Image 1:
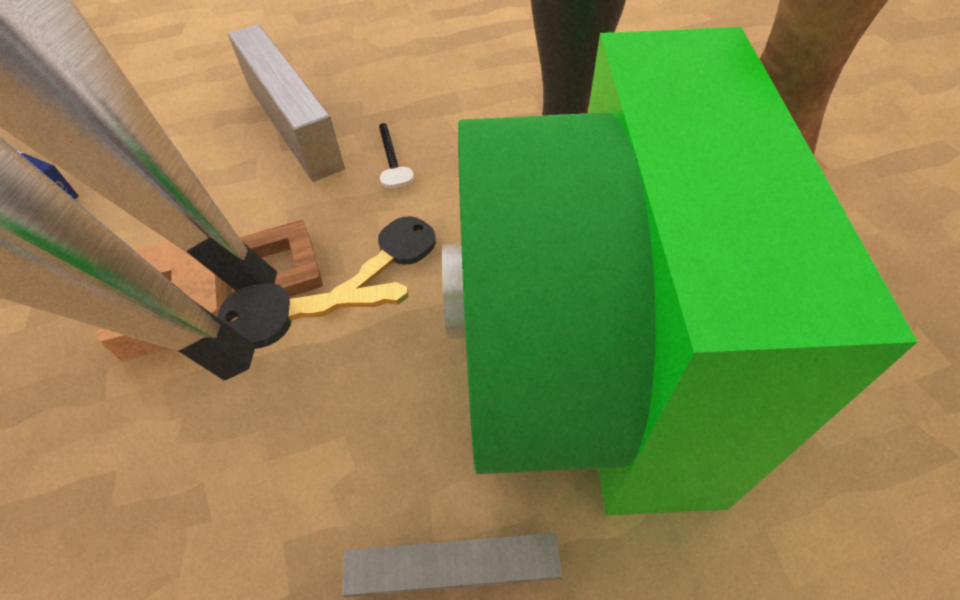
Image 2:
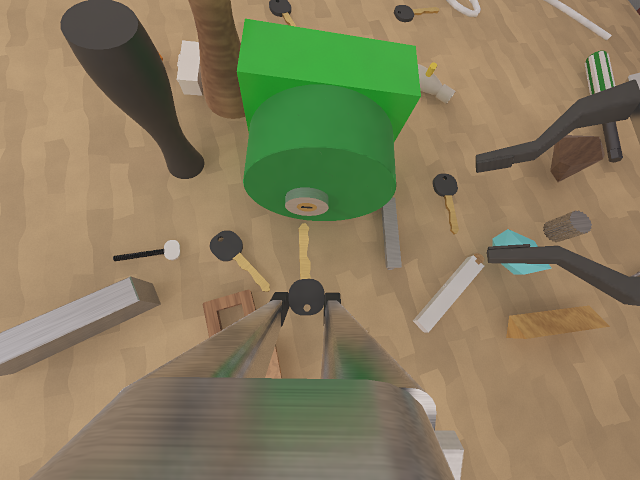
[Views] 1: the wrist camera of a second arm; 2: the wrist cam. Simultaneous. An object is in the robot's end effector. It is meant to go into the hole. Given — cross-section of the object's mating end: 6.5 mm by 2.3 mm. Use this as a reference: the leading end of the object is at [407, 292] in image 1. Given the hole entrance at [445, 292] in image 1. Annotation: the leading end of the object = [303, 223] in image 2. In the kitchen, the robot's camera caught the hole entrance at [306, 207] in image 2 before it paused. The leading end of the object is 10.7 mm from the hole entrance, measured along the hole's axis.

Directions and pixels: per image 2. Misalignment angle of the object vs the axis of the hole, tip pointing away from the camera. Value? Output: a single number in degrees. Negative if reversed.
-4.2
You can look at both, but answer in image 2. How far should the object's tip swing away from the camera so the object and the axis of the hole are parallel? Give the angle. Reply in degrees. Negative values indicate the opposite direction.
+4.2
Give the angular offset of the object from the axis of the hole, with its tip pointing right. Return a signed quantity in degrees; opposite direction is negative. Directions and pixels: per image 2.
-4.6
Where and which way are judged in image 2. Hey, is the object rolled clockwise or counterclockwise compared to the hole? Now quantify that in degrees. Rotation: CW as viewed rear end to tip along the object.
Counterclockwise, 1.5°
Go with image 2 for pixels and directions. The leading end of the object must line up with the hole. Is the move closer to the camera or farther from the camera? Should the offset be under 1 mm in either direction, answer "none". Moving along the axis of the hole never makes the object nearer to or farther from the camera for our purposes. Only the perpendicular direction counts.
none
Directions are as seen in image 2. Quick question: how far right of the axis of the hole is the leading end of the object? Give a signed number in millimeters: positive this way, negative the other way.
-1
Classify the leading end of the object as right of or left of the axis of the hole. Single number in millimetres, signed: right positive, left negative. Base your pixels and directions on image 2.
-1
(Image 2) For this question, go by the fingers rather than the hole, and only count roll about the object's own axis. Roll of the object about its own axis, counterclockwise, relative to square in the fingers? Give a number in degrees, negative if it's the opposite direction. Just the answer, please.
-7.5
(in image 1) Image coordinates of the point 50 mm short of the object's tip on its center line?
[233, 319]
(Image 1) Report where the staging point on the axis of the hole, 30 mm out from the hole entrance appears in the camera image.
[338, 297]
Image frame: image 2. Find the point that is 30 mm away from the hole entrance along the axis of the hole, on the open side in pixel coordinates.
[304, 254]
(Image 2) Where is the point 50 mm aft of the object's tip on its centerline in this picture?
[307, 308]
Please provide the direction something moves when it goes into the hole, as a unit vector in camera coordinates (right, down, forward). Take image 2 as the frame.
[0.02, -0.95, 0.30]
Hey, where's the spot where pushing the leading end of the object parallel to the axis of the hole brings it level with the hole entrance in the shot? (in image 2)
[304, 207]
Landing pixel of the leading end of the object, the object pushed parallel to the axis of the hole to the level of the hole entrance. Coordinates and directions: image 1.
[445, 290]
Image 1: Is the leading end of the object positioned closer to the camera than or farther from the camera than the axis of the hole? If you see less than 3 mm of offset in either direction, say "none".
none
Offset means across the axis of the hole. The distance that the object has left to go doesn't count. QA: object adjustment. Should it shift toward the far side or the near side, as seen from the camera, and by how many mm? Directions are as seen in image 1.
Near side, 1 mm
